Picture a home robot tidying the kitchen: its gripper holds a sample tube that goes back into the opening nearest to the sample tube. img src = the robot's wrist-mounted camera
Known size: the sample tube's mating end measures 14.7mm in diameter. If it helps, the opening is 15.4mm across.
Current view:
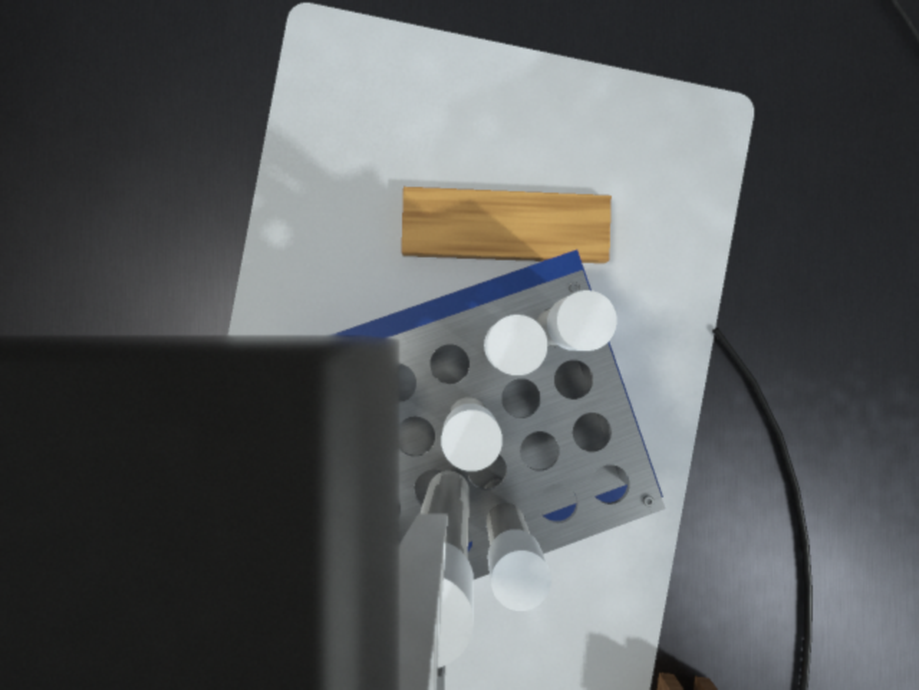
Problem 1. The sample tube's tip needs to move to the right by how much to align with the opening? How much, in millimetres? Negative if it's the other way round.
-5

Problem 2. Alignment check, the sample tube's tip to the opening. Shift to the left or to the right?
Left

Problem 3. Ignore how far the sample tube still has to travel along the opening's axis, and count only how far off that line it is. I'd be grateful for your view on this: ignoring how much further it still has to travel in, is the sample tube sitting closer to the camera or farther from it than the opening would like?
closer

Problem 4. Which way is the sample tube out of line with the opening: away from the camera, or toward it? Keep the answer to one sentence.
It is out of line toward the camera.
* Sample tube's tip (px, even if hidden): (448, 490)
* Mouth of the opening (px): (434, 489)
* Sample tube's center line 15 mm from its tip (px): (446, 506)
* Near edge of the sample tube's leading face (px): (450, 472)
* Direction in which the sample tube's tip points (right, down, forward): [0.00, 0.00, 1.00]
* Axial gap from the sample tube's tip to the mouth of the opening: 11 mm
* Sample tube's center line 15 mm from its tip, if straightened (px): (447, 506)
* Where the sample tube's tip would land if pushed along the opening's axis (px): (449, 480)
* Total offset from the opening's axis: 7 mm
